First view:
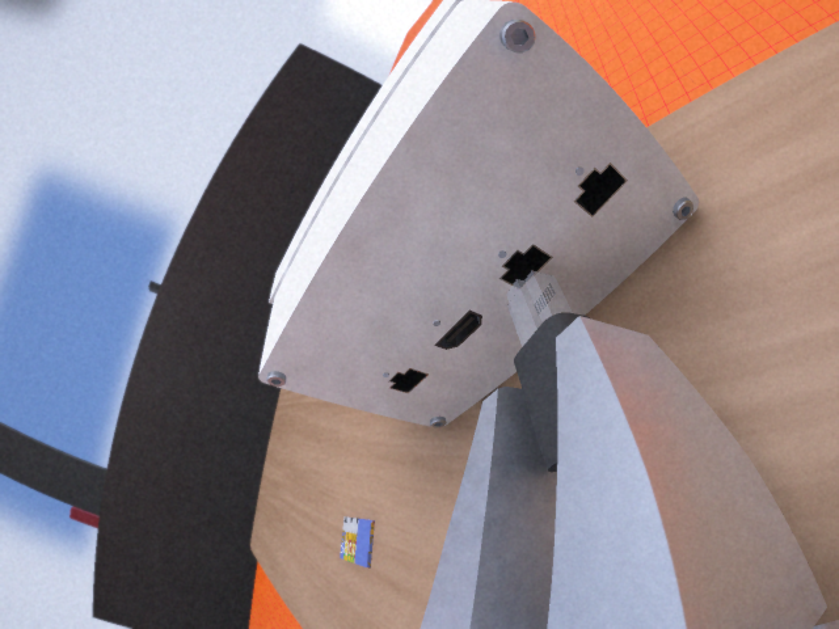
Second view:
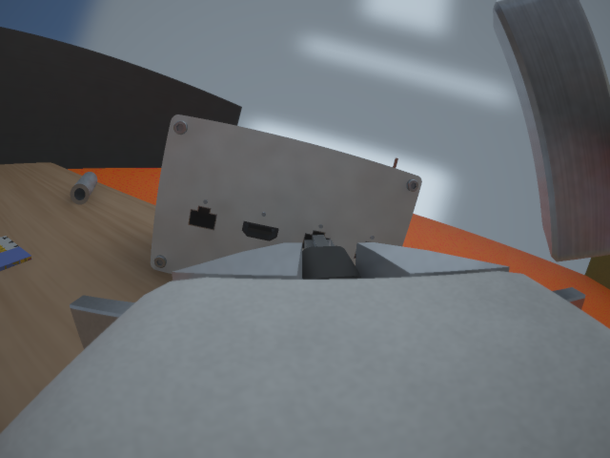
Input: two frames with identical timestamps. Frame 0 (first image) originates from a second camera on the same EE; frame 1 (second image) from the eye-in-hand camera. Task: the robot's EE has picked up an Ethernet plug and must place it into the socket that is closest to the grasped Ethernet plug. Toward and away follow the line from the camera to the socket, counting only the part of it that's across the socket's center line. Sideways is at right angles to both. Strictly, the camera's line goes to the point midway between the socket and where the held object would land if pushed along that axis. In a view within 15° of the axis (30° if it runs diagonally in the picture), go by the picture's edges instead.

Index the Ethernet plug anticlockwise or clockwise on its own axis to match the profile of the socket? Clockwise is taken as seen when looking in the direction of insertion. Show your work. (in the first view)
Across its tip, its midline runs from x=518, y=306 to x=543, y=272
Matched to the socket, that would run from x=513, y=305 to x=547, y=274
So it's rolled about 14° anticlockwise
So: clockwise
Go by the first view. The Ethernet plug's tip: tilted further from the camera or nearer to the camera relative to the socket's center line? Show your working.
If it were straight, the Ethernet plug would be seen about 47° from end-on
It's seen about 50° from end-on
Its back end leans 50 - 47 = 3° further from the camera, so its tip points nearer to the camera
So: nearer
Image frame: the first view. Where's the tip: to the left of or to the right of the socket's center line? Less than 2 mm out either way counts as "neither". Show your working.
Tip at x=530, y=290, socket at x=526, y=267
Gap along the axis ≈ 7.8 mm
Pushed straight in, it lands at x=520, y=269
Its miss has a component of 5.4 px to the left
Scale that way ≈ 3.97 px/mm
Offset = 5.4 / 3.97 = 1.4 mm
So: neither
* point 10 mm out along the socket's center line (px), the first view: x=538, y=295
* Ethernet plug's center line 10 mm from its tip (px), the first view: x=544, y=322
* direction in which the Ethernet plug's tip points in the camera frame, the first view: [-0.11, -0.74, 0.67]
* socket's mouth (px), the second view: x=316, y=243
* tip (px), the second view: x=317, y=246
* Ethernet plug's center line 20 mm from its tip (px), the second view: x=325, y=265
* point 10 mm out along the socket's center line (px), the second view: x=320, y=250
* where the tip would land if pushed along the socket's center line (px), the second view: x=314, y=240
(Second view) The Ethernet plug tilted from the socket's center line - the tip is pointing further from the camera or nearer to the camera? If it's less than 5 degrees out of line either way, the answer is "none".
none
